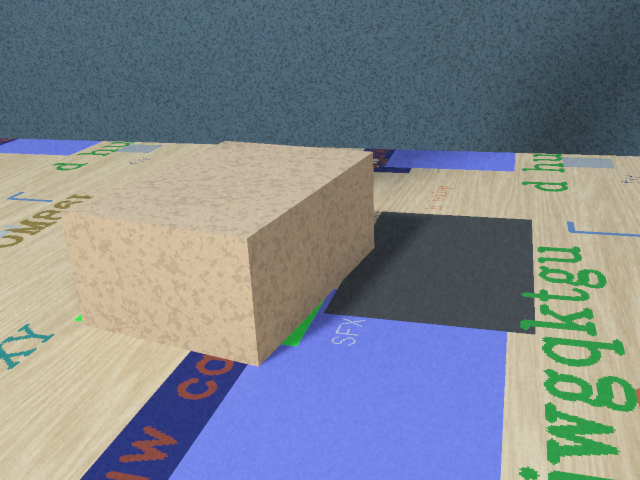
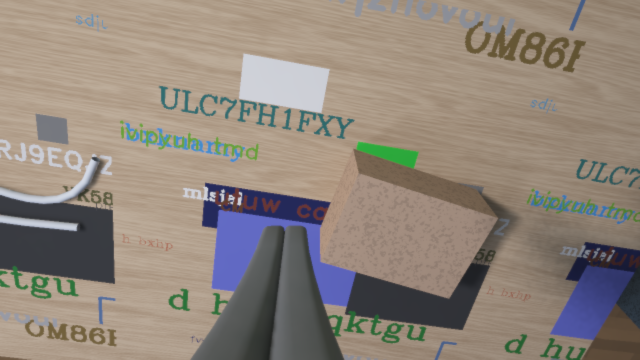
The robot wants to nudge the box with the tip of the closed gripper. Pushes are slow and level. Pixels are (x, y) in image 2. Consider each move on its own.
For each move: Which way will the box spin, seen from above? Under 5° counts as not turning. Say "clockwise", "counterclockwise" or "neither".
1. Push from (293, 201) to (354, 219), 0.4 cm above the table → counterclockwise
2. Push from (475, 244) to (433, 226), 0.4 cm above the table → neither
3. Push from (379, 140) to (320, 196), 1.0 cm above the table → counterclockwise
